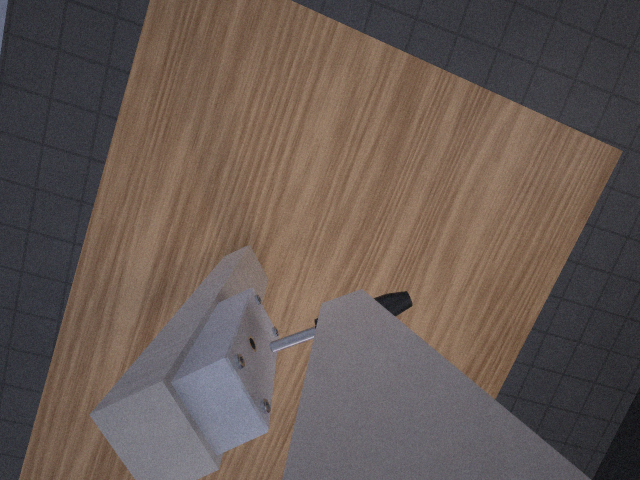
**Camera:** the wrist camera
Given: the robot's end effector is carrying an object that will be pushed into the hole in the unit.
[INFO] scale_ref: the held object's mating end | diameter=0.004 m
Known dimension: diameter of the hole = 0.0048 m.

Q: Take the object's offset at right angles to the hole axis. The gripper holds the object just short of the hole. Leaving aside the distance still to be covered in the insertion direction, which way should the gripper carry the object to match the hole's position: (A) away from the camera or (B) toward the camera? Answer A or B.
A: A
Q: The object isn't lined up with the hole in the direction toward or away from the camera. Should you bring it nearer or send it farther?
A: Farther
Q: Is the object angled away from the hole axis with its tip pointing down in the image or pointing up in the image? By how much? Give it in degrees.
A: 5° up
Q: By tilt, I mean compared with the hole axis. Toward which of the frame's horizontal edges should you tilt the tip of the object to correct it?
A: Toward the bottom edge
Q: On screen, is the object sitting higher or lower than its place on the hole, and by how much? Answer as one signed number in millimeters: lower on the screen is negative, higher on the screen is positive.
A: -4.2 mm
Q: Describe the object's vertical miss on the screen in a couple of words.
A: Too far down
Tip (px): (271, 347)
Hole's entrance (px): (252, 343)
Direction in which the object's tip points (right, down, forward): [-0.94, 0.34, 0.01]
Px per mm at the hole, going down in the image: 2.6
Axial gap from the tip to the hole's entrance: 8.8 mm
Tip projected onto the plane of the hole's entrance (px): (249, 357)
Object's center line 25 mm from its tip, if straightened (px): (334, 318)
